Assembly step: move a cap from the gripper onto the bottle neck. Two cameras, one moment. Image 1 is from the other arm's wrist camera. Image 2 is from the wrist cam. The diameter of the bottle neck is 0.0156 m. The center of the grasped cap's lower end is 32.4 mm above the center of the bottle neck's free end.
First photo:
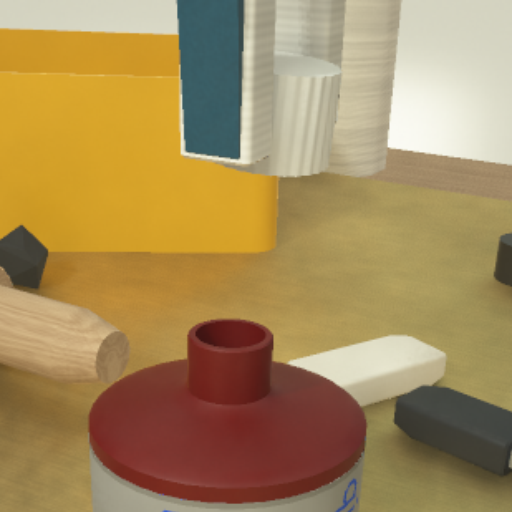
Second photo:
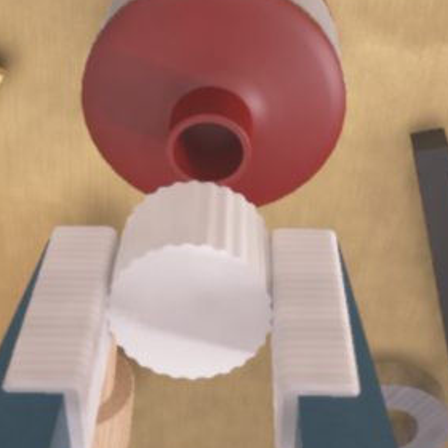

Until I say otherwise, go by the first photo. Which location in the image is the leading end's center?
[265, 157]
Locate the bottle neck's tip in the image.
[230, 333]
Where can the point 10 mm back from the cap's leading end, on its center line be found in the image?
[272, 94]
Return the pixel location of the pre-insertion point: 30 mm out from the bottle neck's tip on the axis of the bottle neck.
[234, 167]
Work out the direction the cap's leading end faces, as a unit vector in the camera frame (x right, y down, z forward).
[-0.12, 0.86, 0.49]
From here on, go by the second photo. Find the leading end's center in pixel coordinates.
[196, 245]
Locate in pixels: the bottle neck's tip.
[208, 152]
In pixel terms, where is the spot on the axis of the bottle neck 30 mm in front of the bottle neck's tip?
[195, 264]
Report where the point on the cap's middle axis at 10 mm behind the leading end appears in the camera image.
[192, 289]
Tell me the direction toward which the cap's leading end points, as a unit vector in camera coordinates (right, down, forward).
[0.00, -0.41, 0.91]
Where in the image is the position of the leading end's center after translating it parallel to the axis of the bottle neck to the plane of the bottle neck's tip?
[209, 125]
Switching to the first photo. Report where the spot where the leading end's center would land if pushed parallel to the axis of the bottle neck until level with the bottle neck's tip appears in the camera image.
[258, 340]
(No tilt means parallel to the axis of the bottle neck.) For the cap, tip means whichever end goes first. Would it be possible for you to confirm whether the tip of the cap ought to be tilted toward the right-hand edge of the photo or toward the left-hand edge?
It ought to be tilted toward the right-hand edge.
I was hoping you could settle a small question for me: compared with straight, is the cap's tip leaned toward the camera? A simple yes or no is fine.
No
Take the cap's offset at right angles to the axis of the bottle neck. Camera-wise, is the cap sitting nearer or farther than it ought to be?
nearer
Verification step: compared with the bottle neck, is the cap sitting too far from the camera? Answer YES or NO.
NO
